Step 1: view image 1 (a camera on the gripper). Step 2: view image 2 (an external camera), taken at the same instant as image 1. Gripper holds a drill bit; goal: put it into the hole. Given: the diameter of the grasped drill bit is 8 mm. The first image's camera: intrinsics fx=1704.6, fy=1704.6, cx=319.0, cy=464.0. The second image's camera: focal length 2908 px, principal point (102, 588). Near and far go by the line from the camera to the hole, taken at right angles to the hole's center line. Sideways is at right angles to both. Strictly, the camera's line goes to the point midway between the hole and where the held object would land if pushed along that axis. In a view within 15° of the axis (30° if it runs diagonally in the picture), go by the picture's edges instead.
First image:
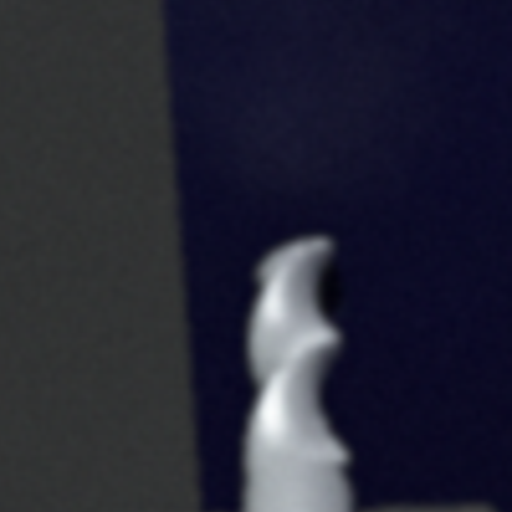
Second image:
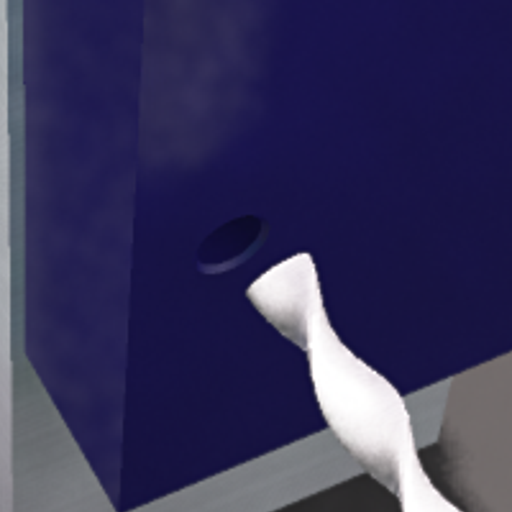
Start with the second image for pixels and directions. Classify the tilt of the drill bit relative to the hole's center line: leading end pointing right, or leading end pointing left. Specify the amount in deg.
0 degrees

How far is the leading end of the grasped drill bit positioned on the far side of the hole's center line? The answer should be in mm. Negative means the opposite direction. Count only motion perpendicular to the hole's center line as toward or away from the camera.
-8
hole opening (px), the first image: (304, 293)
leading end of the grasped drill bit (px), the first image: (295, 263)
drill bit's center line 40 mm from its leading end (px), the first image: (297, 479)
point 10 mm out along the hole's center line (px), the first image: (305, 336)
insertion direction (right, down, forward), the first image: [-0.02, -0.52, 0.86]
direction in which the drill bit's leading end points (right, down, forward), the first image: [-0.02, -0.52, 0.86]
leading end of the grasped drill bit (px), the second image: (277, 274)
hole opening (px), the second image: (231, 244)
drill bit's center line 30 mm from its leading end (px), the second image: (414, 490)
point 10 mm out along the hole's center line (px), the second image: (273, 311)
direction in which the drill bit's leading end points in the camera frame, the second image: [-0.44, -0.79, 0.43]
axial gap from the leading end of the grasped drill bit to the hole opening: 11 mm
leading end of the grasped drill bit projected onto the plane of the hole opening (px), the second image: (230, 201)
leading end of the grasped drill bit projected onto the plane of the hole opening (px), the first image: (295, 218)

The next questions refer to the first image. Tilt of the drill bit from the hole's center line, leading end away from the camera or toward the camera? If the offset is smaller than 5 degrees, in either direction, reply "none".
none
